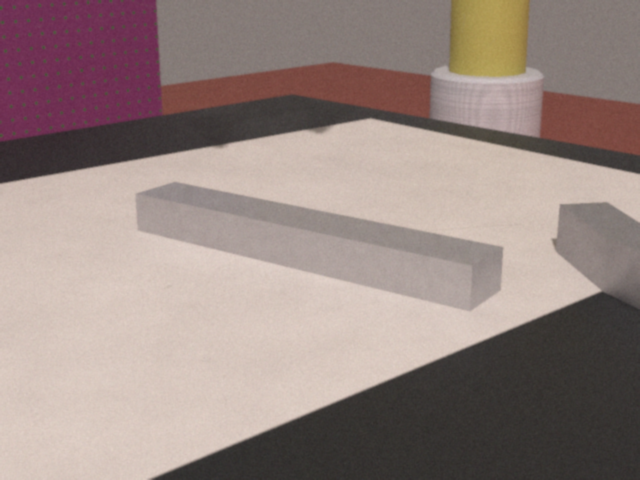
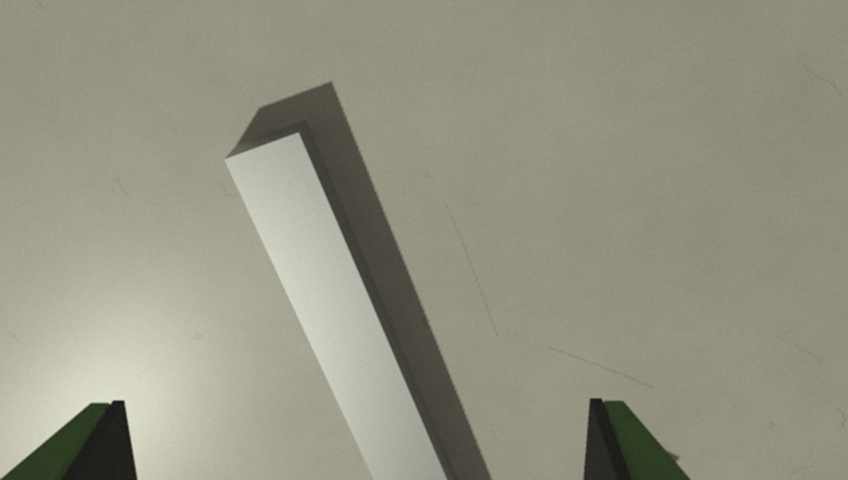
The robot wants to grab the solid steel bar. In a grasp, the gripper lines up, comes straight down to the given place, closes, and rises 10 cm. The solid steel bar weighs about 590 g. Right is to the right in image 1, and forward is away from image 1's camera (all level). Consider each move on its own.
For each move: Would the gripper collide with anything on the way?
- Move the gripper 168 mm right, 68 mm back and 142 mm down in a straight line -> No.
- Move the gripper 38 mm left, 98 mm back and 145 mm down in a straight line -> No.
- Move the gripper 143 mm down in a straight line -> No.
